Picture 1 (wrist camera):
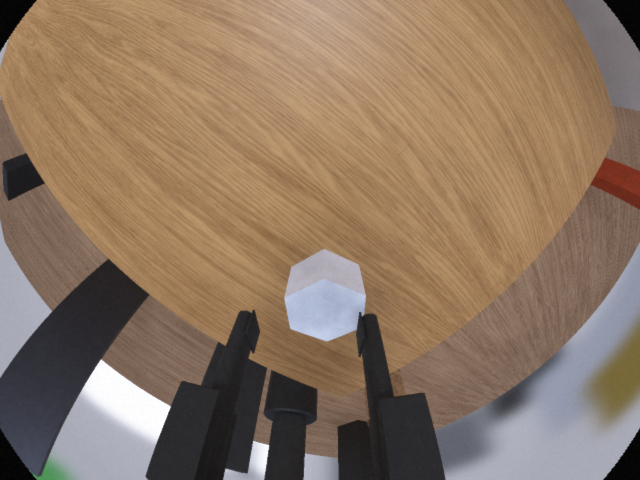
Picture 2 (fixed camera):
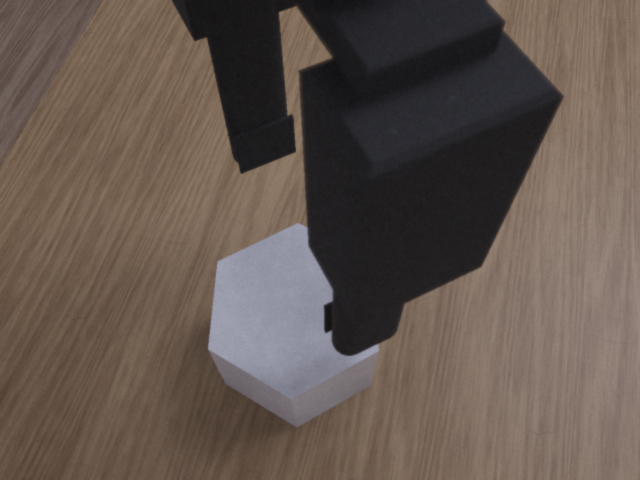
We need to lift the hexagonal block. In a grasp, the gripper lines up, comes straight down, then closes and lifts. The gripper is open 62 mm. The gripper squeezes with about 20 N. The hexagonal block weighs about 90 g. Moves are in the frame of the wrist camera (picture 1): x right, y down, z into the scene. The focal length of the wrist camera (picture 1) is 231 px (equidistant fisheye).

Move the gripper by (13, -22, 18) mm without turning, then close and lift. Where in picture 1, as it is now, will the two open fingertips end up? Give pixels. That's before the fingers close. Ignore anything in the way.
(280, 282) and (372, 283)

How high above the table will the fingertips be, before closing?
32 mm

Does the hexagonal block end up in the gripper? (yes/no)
yes
